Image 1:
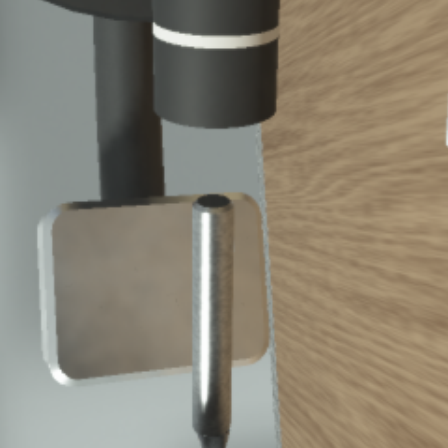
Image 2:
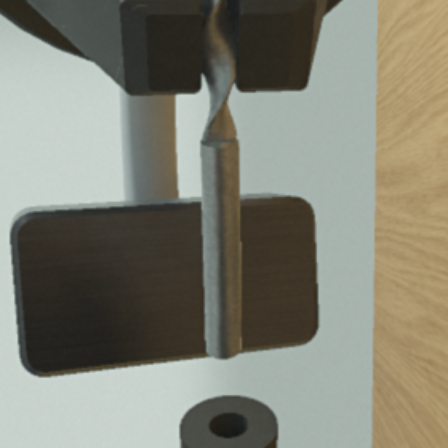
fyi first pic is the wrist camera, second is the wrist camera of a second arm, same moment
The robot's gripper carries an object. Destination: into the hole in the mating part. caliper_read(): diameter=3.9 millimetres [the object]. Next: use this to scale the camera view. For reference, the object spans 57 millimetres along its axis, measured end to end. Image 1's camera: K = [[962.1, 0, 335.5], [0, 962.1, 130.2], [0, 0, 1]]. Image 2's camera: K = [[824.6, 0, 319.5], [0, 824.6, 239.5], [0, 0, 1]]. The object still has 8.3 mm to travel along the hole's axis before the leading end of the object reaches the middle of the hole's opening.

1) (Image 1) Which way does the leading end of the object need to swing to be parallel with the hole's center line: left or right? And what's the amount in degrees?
0.0°
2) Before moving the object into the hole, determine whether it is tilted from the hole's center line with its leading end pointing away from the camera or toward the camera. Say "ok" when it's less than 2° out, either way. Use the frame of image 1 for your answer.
ok
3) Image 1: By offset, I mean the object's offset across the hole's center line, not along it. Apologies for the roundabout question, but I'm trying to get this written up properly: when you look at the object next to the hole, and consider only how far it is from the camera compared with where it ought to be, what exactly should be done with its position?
Move it farther from the camera
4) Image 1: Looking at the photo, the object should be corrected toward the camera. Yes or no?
No
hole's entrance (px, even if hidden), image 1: (215, 107)
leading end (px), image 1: (213, 200)
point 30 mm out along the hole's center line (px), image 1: (213, 381)
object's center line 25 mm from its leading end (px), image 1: (211, 423)
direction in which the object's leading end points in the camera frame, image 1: [0.05, -0.94, -0.34]
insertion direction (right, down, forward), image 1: [0.05, -0.94, -0.34]
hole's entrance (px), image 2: (228, 425)
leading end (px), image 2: (223, 352)
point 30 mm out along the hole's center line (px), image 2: (224, 182)
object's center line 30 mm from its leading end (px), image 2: (218, 93)
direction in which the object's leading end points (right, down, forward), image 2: [-0.04, 0.90, 0.44]
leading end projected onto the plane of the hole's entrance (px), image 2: (225, 411)
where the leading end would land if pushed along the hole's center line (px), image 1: (214, 116)
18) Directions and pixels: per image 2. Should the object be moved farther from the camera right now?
No
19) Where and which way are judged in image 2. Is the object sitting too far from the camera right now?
Yes
